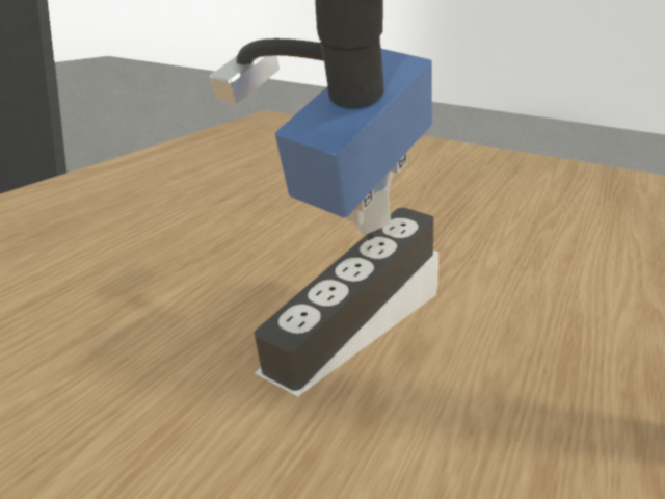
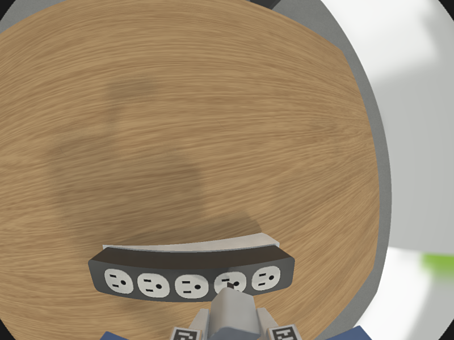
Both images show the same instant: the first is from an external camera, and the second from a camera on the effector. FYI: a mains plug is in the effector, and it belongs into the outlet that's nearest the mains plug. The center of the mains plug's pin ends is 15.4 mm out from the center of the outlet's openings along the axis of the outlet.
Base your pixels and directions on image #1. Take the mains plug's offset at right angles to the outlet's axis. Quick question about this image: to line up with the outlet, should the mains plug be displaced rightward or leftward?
It should be displaced rightward.
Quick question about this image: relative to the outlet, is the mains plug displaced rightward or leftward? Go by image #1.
It's displaced leftward.
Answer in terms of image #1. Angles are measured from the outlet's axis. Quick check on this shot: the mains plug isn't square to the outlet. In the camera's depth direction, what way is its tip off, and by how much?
Away from the camera, 12°
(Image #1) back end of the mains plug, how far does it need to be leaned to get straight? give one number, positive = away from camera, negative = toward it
+12°
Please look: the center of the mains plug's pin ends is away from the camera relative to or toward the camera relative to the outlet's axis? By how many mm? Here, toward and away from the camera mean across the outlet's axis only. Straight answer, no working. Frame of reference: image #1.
Away, 0.6 mm
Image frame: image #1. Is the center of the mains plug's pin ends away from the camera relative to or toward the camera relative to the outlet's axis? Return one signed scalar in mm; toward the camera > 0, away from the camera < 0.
-0.6
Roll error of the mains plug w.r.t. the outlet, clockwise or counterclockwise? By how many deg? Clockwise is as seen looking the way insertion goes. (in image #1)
Clockwise, 29 degrees
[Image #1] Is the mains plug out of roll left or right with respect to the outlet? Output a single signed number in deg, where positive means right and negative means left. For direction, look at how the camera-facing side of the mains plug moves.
-29
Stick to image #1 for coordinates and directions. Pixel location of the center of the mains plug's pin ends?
(372, 233)
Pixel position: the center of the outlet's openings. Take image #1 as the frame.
(378, 247)
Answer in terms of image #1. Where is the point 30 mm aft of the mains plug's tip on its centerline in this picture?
(369, 209)
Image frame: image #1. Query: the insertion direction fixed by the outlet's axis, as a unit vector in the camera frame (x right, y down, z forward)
[0.08, 0.82, 0.56]
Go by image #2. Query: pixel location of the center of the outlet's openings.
(230, 284)
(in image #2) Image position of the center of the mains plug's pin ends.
(231, 289)
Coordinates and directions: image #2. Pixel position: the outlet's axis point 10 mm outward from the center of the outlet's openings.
(232, 289)
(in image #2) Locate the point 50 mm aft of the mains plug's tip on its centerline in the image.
(233, 330)
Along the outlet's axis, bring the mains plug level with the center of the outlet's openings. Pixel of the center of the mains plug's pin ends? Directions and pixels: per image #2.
(228, 281)
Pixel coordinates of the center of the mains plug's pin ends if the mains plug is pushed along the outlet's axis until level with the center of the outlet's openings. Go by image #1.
(372, 247)
